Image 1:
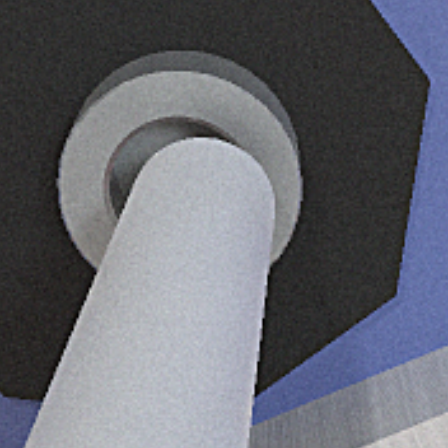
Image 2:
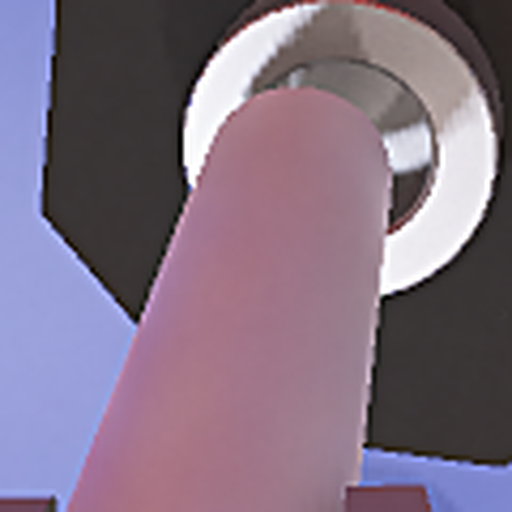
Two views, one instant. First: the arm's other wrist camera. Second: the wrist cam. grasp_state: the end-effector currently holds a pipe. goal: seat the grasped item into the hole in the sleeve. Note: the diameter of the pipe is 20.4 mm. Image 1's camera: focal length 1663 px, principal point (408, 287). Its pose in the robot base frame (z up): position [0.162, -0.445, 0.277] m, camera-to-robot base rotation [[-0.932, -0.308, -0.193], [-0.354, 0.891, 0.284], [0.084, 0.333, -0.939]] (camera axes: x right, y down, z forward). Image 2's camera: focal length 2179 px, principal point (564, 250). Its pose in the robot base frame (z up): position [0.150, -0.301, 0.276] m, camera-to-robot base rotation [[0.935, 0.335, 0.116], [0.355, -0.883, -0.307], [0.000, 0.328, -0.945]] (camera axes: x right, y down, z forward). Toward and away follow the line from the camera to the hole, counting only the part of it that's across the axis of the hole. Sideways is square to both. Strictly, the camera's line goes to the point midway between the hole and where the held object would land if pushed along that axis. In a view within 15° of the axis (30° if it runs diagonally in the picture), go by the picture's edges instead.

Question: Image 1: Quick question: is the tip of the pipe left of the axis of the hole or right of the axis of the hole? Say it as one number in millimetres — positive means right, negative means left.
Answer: 3.6
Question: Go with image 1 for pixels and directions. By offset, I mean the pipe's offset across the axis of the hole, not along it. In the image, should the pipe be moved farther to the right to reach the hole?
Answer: No
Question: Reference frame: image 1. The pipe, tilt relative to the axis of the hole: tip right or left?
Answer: right
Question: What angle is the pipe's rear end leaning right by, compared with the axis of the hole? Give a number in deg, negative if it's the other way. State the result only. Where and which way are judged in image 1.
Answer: -2
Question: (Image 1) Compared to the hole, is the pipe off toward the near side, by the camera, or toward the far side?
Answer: Toward the near side, 0.7 mm.
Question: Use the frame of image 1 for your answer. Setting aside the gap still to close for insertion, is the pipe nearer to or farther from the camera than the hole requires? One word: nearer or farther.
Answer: nearer
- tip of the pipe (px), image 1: (203, 207)
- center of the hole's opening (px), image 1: (180, 190)
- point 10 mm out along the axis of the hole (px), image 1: (177, 210)
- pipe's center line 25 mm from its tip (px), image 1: (188, 263)
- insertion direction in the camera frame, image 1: [-0.08, -0.33, 0.94]
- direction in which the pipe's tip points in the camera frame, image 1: [-0.04, -0.33, 0.94]
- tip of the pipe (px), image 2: (298, 177)
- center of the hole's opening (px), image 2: (339, 153)
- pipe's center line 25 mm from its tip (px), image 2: (279, 253)
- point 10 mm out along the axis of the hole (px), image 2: (330, 179)
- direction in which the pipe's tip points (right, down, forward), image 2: [-0.04, -0.33, 0.94]
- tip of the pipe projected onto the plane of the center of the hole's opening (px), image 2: (307, 153)
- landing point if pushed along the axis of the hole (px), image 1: (205, 190)
